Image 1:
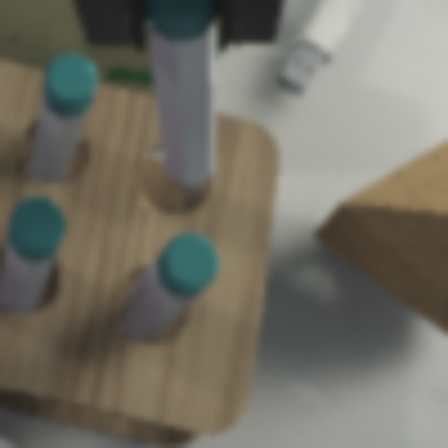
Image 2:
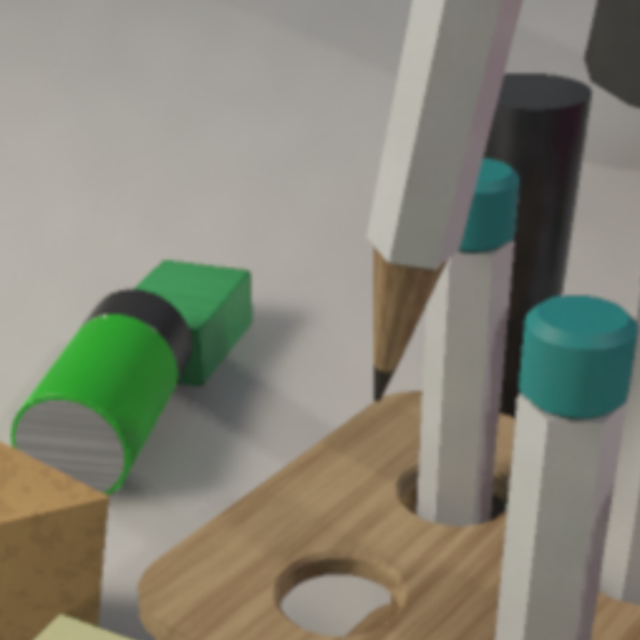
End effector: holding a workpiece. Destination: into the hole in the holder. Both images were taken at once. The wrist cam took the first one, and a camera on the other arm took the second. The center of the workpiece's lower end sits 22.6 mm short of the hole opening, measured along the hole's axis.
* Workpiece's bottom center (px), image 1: (193, 201)
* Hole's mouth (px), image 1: (173, 179)
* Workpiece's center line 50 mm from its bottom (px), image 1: (186, 102)
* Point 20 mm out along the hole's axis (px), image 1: (189, 154)
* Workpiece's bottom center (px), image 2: (377, 399)
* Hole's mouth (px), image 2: (339, 591)
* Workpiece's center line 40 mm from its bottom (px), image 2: (445, 99)
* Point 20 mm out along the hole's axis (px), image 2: (340, 459)
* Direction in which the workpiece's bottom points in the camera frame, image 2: [-0.11, 0.74, 0.66]
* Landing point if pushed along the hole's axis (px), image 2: (373, 545)
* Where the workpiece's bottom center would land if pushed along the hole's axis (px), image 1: (174, 227)

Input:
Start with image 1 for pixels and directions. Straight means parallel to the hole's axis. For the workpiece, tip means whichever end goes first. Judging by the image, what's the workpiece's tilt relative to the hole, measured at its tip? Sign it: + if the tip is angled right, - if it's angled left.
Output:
11°

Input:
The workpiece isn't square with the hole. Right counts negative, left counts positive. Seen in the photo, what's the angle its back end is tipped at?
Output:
11°

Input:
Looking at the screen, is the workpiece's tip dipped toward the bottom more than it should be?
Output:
Yes

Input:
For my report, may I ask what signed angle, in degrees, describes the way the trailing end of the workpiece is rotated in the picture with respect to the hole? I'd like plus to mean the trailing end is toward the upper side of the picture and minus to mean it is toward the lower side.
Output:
+5°

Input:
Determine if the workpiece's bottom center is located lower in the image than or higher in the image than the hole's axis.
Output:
Lower

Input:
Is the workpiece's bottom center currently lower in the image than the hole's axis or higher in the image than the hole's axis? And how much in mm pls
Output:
Lower, 10.6 mm

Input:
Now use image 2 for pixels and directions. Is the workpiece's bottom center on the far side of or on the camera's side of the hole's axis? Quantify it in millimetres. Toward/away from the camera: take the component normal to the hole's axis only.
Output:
Far side, 9.7 mm

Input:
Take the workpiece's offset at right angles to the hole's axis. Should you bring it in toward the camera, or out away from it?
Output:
In toward the camera
